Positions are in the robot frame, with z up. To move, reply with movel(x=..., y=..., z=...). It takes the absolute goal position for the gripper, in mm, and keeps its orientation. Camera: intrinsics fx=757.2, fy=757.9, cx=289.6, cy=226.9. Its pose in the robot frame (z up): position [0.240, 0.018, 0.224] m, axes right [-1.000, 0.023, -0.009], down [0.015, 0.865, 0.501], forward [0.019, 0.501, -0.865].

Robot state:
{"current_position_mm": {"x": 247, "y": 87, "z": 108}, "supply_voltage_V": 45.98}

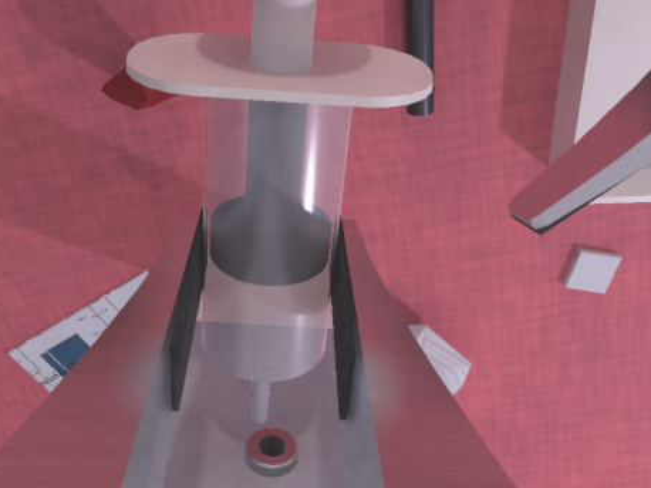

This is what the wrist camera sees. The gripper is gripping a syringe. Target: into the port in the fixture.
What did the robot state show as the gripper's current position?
{"x": 247, "y": 87, "z": 108}
